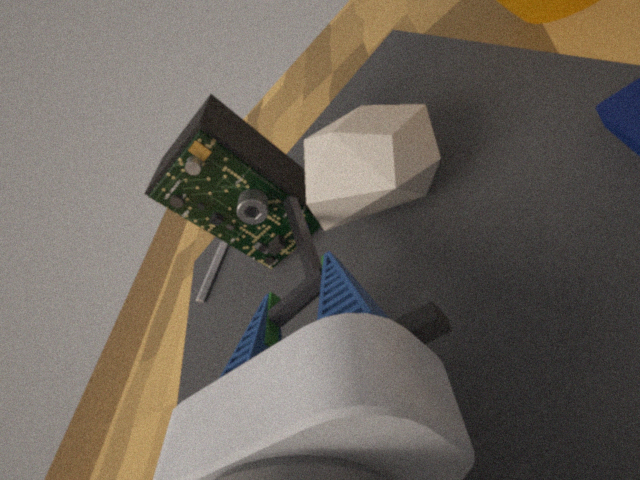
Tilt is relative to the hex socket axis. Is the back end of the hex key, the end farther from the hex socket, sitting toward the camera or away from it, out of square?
Toward the camera
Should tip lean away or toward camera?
toward
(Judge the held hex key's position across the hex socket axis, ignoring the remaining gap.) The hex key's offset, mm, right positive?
21.3 mm
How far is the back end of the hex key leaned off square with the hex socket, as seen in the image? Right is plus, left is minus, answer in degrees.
7°
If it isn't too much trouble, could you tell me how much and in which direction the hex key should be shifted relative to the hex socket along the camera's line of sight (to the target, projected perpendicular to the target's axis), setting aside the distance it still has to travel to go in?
11.7 mm away from the camera
